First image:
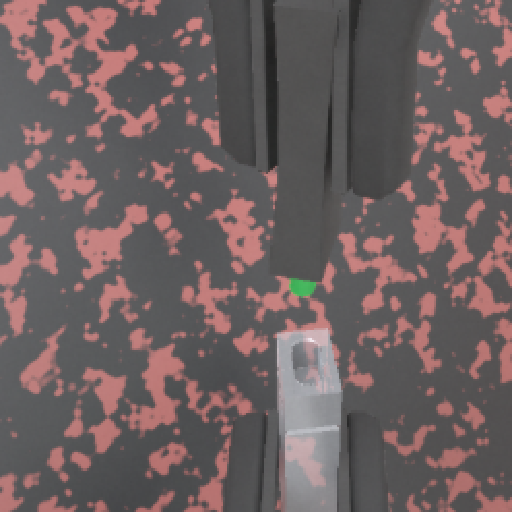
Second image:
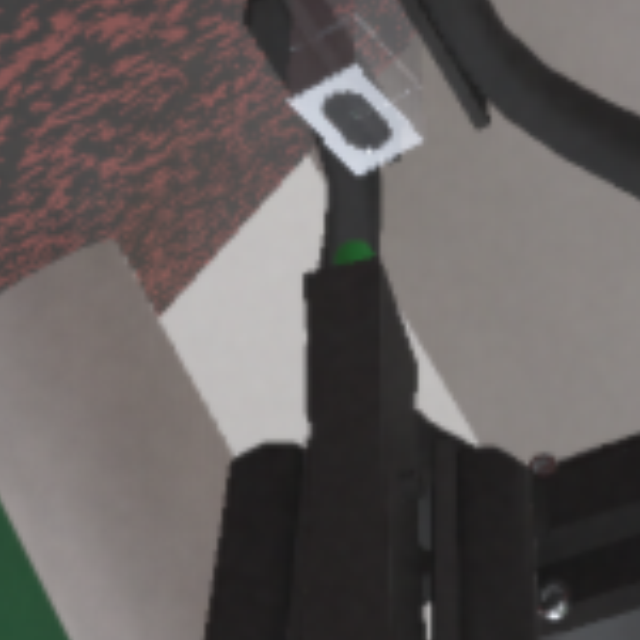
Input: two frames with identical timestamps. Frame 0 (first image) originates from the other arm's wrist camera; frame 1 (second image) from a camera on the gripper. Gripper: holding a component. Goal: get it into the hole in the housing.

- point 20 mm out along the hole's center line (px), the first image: (308, 256)
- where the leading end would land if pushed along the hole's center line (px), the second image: (359, 132)
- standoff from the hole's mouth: 17 mm
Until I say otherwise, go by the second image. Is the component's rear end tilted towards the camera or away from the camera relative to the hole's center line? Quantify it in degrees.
2 degrees towards
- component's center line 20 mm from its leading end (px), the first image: (311, 153)
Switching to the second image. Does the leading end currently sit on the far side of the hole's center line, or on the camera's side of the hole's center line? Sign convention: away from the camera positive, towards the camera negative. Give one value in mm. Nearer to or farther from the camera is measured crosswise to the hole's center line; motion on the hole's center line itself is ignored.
+2
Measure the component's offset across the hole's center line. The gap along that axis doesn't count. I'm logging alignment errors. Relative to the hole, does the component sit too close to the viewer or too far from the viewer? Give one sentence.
It sits too far from the viewer.
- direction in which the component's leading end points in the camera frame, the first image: [-0.05, 0.88, 0.48]
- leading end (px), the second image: (359, 268)
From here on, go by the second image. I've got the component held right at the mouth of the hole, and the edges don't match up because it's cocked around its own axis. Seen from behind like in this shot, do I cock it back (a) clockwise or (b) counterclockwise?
b
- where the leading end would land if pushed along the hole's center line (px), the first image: (304, 369)
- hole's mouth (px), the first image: (307, 361)
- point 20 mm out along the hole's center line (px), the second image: (356, 279)
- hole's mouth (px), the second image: (356, 121)
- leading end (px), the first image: (305, 279)
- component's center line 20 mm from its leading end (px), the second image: (364, 459)
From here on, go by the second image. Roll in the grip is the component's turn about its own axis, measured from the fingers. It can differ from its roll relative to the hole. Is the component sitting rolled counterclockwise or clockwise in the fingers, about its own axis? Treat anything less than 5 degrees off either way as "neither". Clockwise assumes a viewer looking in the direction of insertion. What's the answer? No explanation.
counterclockwise
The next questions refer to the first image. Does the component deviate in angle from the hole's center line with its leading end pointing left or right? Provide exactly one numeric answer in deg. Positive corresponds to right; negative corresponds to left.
-2
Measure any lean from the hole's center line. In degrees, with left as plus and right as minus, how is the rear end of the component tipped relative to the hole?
-2°
